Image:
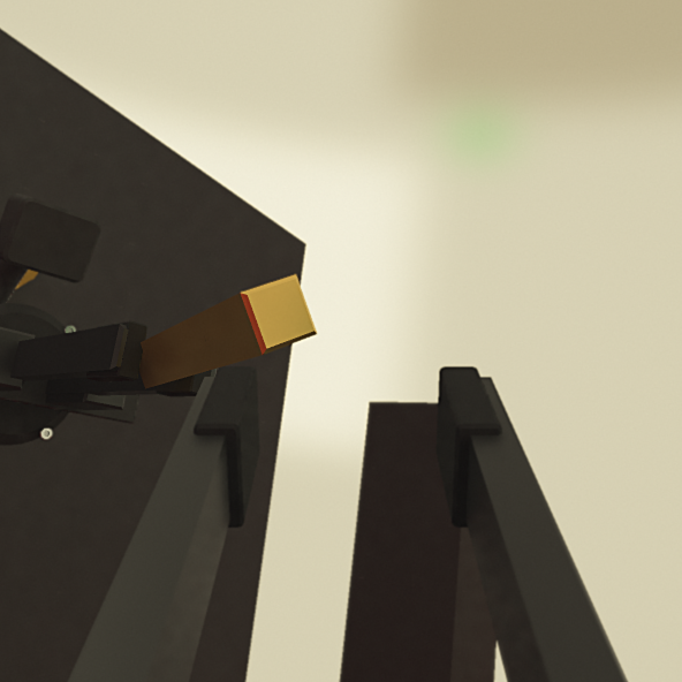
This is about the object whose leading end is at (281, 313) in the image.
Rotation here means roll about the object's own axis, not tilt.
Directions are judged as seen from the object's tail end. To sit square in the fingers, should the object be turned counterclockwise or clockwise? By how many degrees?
Counterclockwise, 31 deg
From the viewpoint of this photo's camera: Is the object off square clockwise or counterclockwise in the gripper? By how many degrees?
Counterclockwise, 31 deg
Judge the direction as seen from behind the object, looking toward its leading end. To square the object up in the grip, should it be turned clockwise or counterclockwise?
Counterclockwise
